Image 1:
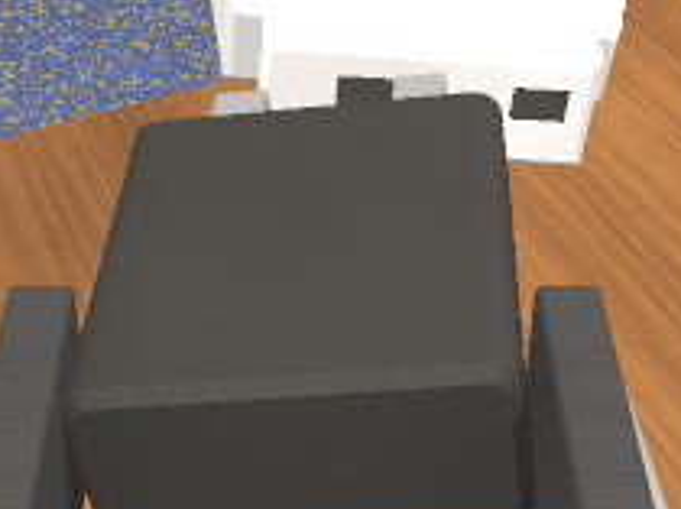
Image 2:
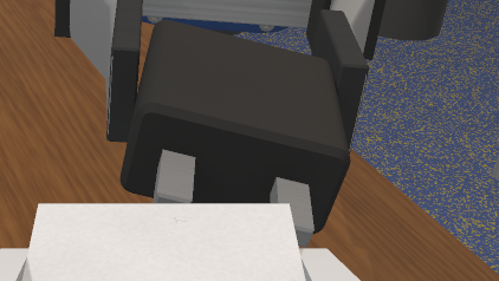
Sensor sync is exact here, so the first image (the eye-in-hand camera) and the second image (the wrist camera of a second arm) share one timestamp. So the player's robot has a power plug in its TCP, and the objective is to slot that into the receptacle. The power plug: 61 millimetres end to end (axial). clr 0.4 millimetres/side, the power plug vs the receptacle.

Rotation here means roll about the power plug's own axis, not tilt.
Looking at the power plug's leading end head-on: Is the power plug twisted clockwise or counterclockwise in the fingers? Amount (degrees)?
Clockwise, 9 degrees
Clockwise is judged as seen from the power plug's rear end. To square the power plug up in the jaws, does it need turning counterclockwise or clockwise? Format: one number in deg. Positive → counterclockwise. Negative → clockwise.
-9
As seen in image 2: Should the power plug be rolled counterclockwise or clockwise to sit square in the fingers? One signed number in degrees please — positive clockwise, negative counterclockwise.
-9
